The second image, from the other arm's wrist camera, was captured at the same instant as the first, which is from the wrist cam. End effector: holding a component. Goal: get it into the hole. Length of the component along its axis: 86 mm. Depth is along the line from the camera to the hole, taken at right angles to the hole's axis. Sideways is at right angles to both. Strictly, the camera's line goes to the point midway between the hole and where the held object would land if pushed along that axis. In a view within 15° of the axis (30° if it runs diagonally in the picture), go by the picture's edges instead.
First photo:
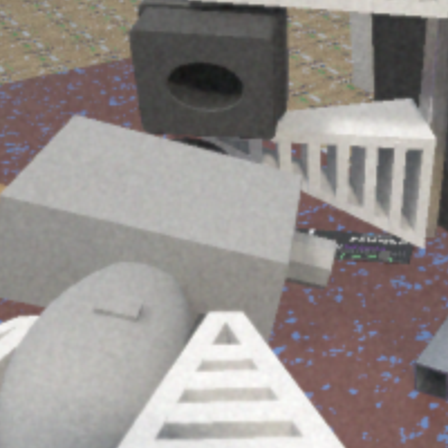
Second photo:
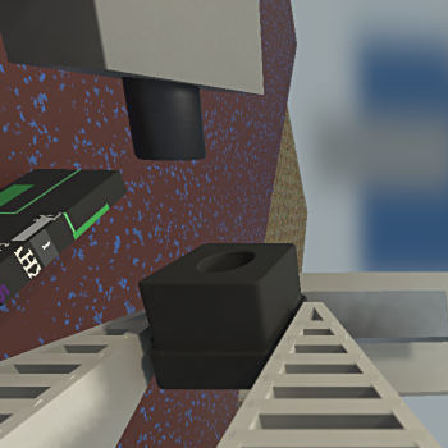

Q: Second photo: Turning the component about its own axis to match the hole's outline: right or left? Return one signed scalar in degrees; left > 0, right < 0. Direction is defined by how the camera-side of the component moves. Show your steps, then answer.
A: Across its tip, its midline runs from (153, 155) to (193, 160)
Matched to the hole, that would run from (149, 156) to (196, 159)
So it's rolled about 14° left
Answer: -14
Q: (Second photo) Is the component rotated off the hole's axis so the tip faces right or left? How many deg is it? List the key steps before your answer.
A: Tip at (172, 157)
20 mm back along its center line: (157, 43)
If it were straight, that would be at (148, 42)
The difference has a component of 9.2 px right
At about 6.22 px/mm, that's 9.2 / 6.22 = 1.5 mm
Its rear end leans asin(1.5 / 20) = 4° that way, so its tip points left
Answer: Left, 4 degrees
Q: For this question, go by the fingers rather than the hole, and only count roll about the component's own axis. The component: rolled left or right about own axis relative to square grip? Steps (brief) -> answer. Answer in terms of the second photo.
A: Across its tip, its midline runs from (153, 155) to (193, 160)
Square in the fingers, that would run from (148, 156) to (197, 159)
So it's rolled about 19° left
Answer: Left
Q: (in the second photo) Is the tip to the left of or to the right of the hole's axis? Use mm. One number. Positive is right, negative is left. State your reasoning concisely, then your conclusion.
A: Tip at (172, 157), hole at (227, 260)
Gap along the axis ≈ 22.1 mm
Pushed straight in, it lands at (195, 262)
Its miss has a component of 32.0 px left
Scale that way ≈ 4.86 px/mm
Offset = 32.0 / 4.86 = 6.6 mm
Answer: -6.6
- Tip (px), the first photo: (198, 160)
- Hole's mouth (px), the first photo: (205, 87)
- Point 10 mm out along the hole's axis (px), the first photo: (197, 105)
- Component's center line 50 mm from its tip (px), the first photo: (136, 293)
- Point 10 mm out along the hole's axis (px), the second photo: (219, 216)
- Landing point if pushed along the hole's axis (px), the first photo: (215, 115)
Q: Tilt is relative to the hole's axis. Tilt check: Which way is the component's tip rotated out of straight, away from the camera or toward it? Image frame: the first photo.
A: The tip is rotated 4° away from the camera.
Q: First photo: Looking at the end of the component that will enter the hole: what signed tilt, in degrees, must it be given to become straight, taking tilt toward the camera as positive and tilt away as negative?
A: 4°
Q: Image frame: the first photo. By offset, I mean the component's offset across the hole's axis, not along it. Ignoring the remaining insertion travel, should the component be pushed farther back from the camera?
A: No.
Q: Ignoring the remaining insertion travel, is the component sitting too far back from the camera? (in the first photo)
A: Yes.
